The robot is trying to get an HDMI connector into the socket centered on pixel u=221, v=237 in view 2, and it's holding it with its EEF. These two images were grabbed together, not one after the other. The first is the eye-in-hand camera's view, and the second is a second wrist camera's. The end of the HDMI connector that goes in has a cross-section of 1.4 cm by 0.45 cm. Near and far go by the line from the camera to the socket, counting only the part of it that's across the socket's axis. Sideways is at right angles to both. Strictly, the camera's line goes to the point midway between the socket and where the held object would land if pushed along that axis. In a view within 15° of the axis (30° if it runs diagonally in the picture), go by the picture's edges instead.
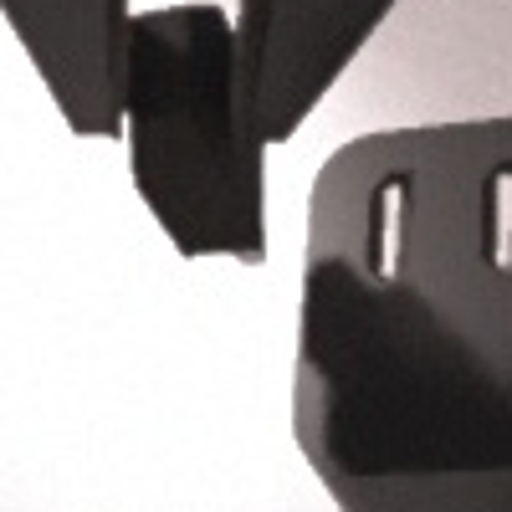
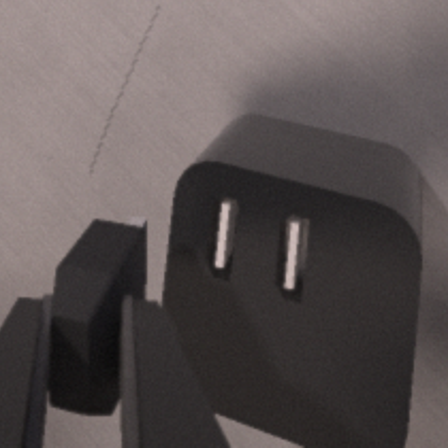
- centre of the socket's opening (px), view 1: (389, 226)
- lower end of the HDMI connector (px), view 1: (247, 212)
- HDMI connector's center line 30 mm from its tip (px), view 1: (159, 65)
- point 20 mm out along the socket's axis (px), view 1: (338, 124)
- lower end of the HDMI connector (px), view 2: (135, 255)
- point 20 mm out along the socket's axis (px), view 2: (191, 285)
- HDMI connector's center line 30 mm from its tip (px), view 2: (70, 362)
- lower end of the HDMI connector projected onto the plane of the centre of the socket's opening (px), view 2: (153, 234)
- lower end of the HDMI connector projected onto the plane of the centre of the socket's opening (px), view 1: (276, 259)
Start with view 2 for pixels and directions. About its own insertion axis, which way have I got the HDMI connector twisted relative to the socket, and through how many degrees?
Counterclockwise, through 5 degrees.
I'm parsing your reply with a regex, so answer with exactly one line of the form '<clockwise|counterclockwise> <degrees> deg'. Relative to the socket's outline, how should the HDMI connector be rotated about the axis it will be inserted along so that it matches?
clockwise 5 deg
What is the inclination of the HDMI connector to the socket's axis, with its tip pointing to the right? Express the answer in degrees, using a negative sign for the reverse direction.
-2
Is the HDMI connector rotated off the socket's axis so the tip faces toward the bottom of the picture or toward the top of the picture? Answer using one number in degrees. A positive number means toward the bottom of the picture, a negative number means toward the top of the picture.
-5
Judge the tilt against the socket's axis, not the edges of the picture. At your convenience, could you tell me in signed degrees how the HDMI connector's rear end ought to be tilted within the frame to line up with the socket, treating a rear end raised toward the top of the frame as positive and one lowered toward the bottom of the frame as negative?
+5°
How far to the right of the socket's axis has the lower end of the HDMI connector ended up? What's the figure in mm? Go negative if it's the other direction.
-13.3
